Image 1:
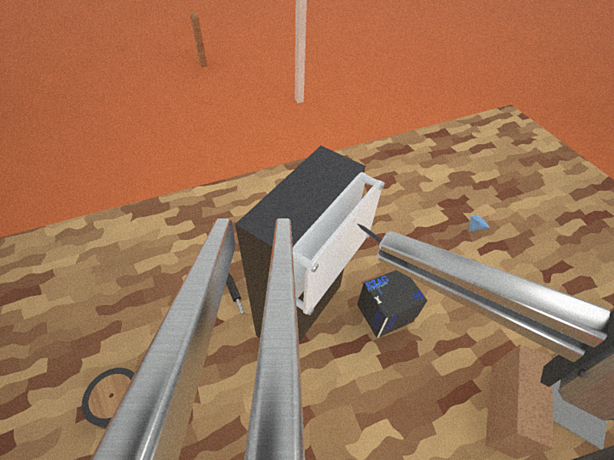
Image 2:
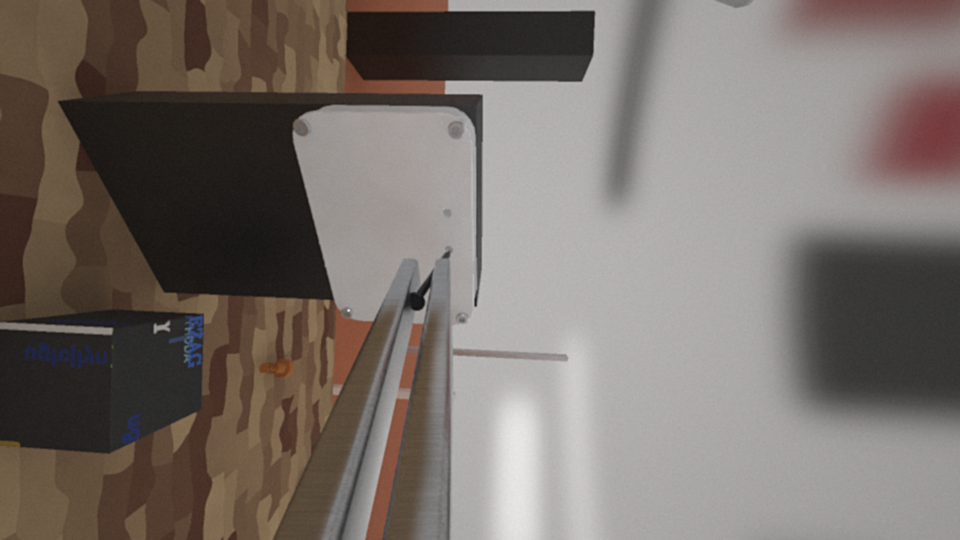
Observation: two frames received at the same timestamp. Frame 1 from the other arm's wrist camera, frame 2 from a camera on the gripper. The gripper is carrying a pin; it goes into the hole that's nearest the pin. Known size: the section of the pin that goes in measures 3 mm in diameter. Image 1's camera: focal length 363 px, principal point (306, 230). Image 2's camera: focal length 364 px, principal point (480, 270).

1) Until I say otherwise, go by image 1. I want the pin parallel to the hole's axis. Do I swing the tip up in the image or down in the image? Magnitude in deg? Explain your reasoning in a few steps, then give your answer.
Tip at (357, 223)
10 mm back along its center line: (369, 232)
If it were straight, that would be at (370, 230)
The difference has a component of 2.1 px down in the image
At about 1.51 px/mm, that's 2.1 / 1.51 = 1.4 mm
Its rear end leans asin(1.4 / 10) = 8° that way, so its tip points up in the image
Answer: down, 8 deg
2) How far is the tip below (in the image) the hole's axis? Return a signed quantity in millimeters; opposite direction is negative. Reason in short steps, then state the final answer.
Tip at (357, 223), hole at (353, 221)
Gap along the axis ≈ 3.0 mm
Pushed straight in, it lands at (353, 221)
Its miss has a component of 0.4 px down in the image
Scale that way ≈ 1.48 px/mm
Offset = 0.4 / 1.48 = 0.3 mm
Answer: 0.3
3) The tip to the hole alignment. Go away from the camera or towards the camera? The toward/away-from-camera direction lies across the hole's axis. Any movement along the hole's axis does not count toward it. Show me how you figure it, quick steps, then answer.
Image 1: tip at (357, 223), hole at (353, 221)
Image 2: tip at (450, 250), hole at (448, 250)
Let g be the gap along the axis, d the offset away from image 1's camera, and s the offset downward in image 1
s ≈ 0.3 mm
In image 1 it looks 2.5 mm out along the axis: 0.97 g + 0.24 d = 2.5
In image 2 it looks 0.0 mm out along the axis: 0.5 g + 0.72 d - 0.48 s = 0.0
Solving: g = 3.1 mm, d = -1.9 mm
Answer: away
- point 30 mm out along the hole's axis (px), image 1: (393, 242)
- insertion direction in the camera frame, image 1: [-0.82, -0.46, 0.33]
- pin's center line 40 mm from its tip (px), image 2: (416, 299)
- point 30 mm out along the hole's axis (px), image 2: (436, 289)
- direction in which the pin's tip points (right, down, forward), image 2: [0.20, -0.45, 0.87]
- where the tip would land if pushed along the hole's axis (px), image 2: (451, 247)
